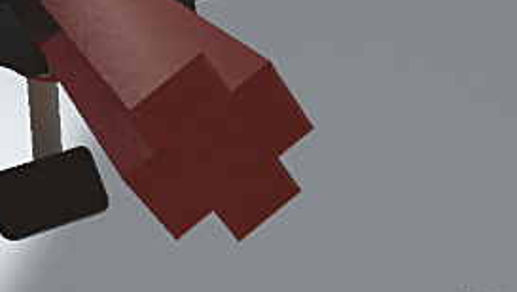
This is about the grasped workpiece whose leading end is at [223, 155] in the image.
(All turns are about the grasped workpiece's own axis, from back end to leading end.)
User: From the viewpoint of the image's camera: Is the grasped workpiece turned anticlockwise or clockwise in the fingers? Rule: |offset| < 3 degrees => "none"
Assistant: anticlockwise
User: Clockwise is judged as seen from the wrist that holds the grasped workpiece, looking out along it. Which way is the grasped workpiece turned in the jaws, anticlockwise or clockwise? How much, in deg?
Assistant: clockwise, 23.3 degrees
